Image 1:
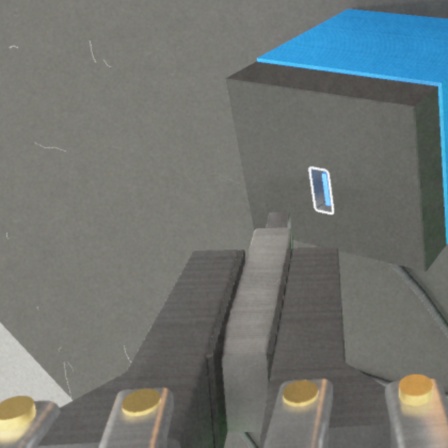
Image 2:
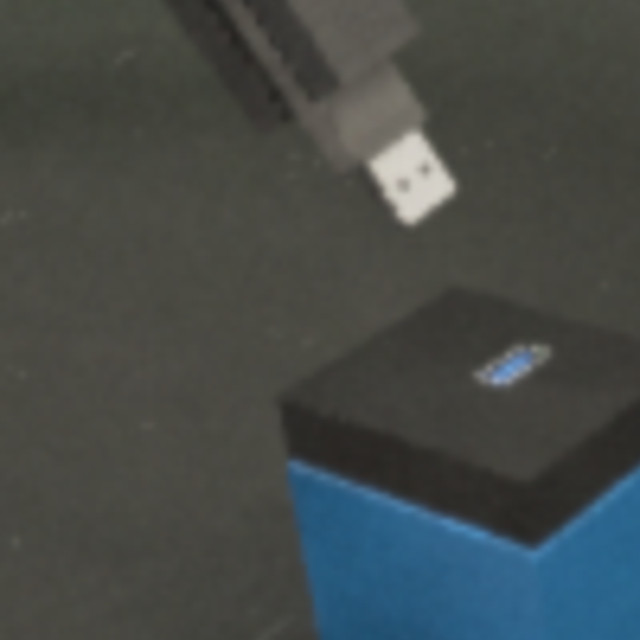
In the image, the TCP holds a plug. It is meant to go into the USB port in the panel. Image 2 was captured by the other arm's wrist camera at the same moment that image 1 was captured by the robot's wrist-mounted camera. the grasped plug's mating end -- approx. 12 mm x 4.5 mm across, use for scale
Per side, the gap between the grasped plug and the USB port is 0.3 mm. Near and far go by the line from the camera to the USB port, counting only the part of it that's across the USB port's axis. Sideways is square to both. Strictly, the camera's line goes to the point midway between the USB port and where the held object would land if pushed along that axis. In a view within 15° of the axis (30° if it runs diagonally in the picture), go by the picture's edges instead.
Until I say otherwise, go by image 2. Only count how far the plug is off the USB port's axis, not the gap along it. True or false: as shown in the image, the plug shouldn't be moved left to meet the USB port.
True

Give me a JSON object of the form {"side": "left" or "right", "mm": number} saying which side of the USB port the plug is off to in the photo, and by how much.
{"side": "left", "mm": 11.3}

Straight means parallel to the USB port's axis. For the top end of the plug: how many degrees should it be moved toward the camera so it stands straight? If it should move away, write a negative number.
+17°

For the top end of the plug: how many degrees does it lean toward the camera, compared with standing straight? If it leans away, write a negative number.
-17°

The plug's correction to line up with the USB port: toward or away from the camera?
Toward

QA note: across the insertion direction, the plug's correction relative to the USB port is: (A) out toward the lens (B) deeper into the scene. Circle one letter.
A

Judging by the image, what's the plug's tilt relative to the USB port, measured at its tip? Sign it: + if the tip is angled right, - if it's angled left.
27°
